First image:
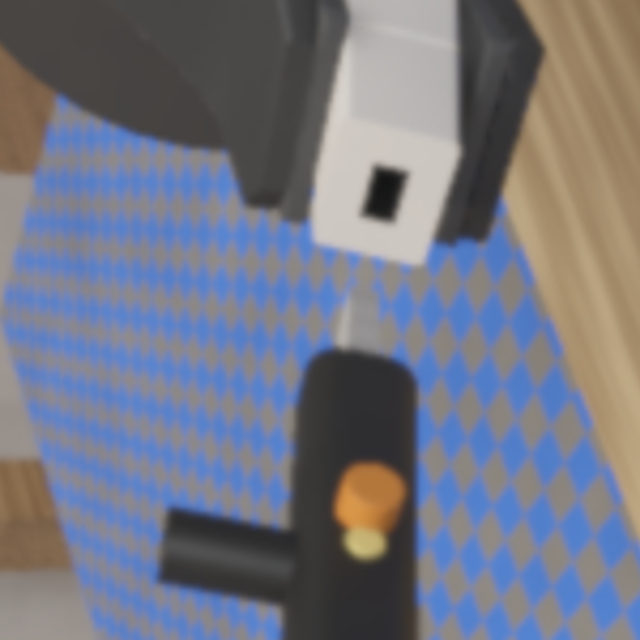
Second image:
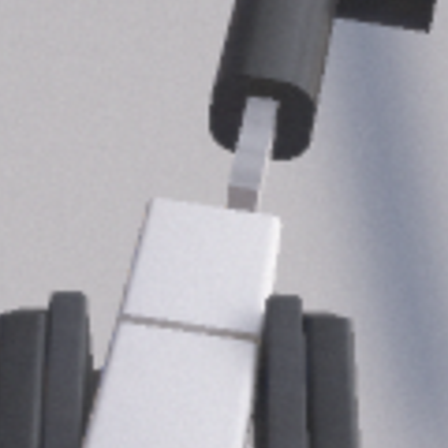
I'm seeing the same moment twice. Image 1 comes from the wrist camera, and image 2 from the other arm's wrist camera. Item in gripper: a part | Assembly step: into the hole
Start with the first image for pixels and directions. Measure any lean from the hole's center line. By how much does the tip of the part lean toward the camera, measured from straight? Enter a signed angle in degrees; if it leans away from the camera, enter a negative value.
-4°

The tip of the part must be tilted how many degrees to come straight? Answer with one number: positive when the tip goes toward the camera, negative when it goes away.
+4°

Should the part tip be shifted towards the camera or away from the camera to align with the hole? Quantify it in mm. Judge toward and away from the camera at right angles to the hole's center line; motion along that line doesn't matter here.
3 mm towards

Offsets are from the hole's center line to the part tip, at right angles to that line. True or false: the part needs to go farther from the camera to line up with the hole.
False
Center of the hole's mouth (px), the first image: [384, 194]
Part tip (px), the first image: [358, 311]
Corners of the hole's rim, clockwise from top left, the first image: [373, 162], [411, 171], [394, 225], [358, 217]
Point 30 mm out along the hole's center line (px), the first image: [379, 466]
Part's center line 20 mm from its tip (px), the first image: [353, 483]
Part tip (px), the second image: [241, 207]
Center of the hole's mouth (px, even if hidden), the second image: [209, 266]
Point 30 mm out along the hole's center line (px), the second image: [259, 34]
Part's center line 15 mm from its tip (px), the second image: [268, 86]
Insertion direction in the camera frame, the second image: [-0.12, 0.75, -0.65]
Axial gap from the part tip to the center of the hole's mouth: 10 mm
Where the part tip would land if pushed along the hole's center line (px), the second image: [223, 297]
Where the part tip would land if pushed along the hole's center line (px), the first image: [360, 223]
